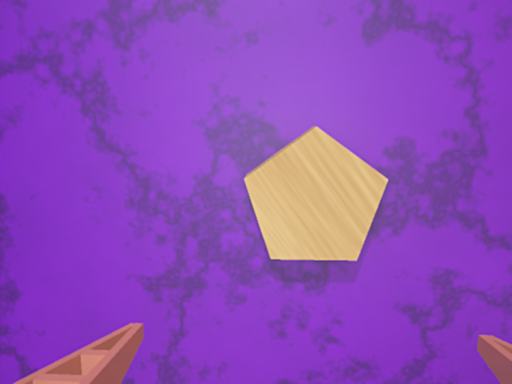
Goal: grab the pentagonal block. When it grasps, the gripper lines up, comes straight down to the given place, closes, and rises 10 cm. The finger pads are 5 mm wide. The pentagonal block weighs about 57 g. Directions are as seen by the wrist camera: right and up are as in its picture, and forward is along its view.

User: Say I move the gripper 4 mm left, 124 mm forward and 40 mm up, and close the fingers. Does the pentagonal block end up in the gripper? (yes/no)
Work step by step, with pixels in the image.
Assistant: Open fingertips: (194, 195) and (355, 198)
Their height above the table: 9 mm
Way in: a finger hits the pentagonal block at (359, 206).
Answer: no

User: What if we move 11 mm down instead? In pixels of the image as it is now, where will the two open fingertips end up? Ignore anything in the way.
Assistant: (143, 368) and (477, 381)
